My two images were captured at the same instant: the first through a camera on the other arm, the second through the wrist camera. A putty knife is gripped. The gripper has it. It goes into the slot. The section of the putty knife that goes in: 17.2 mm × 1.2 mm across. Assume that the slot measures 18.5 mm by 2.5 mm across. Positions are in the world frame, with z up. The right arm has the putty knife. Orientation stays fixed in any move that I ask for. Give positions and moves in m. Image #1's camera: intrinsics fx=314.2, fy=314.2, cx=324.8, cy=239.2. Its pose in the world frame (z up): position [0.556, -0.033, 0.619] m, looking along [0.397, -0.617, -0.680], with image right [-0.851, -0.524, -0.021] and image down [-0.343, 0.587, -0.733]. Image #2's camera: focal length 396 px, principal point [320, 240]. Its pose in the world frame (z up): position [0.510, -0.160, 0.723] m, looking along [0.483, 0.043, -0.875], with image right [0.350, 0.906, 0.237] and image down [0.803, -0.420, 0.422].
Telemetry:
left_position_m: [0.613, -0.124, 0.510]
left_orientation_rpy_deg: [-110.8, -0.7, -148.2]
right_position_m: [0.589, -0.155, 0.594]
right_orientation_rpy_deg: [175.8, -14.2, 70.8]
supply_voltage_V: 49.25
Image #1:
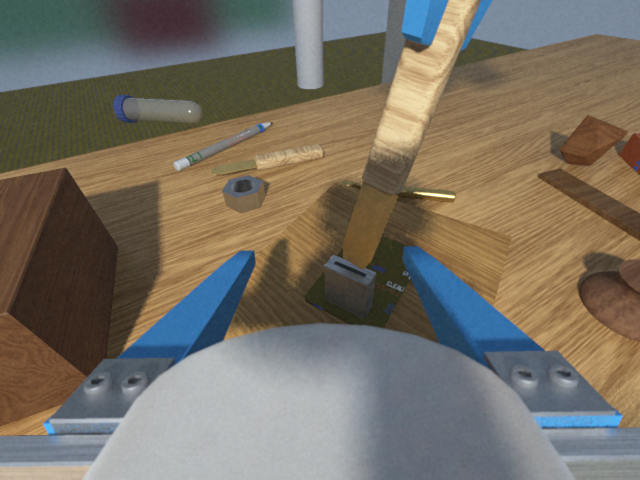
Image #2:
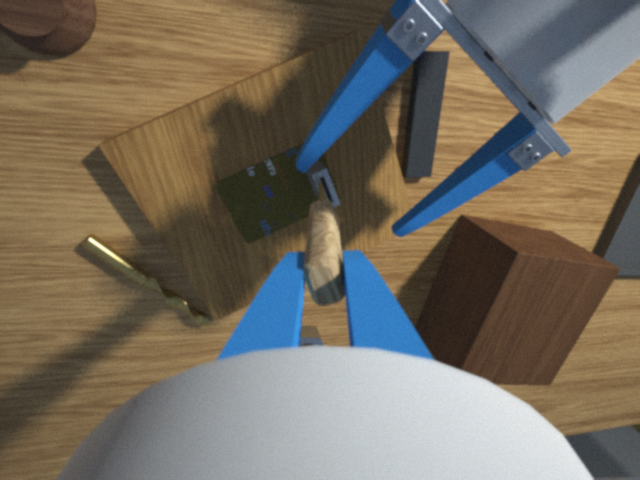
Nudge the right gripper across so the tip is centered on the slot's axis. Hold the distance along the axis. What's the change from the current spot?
[0.001, 0.002, 0.000]
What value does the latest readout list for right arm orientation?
[175.8, -14.2, 70.8]
